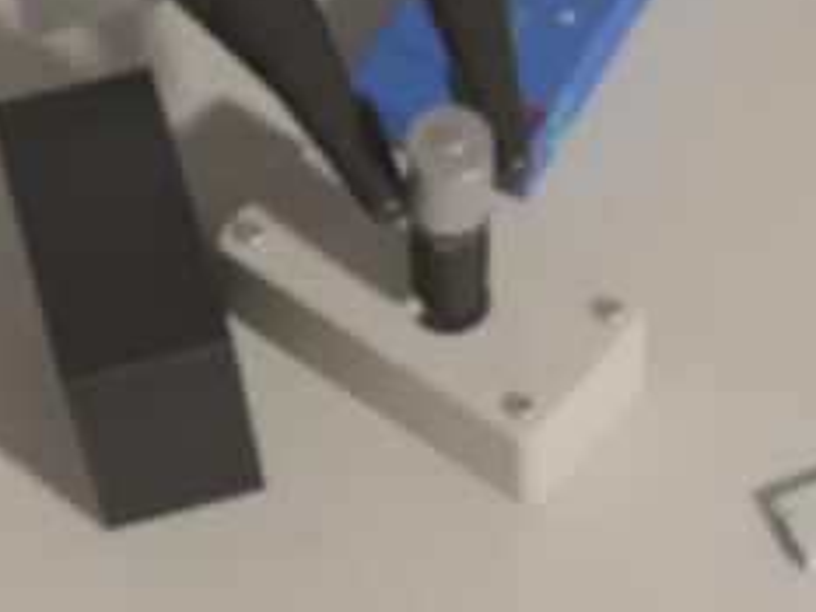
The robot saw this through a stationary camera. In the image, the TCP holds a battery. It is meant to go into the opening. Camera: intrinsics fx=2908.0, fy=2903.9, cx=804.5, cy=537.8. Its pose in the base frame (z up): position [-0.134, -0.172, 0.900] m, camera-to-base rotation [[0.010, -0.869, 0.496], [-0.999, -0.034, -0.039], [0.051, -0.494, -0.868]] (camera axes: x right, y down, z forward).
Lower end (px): (449, 282)
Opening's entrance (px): (449, 300)
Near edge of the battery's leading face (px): (452, 317)
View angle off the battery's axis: 27°
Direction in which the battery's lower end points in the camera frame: [-0.11, 0.38, 0.92]
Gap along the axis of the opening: 7.1 mm
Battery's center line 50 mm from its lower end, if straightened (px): (432, 110)
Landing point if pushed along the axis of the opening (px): (451, 304)

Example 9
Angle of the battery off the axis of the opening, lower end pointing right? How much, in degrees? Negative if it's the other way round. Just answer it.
-2

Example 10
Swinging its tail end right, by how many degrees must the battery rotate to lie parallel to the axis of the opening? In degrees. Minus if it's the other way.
-2

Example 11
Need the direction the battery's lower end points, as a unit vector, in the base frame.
[0.12, 0.06, -0.99]

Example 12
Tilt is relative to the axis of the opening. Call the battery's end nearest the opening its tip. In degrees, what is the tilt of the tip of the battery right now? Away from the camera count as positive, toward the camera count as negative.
+7°

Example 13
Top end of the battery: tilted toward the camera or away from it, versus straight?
Toward

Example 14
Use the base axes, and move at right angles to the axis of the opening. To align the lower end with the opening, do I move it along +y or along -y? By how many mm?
+y, 0.4 mm

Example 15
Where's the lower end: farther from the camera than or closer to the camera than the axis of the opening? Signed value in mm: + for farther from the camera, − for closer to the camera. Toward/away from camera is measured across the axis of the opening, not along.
-0.9

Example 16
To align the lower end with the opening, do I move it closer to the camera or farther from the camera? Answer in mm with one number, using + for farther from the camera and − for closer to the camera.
0.9

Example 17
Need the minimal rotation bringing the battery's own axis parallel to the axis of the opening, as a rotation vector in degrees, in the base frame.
[-4, 7, 0]

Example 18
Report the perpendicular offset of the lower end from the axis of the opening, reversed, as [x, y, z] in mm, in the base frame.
[0.8, 0.4, 0.0]
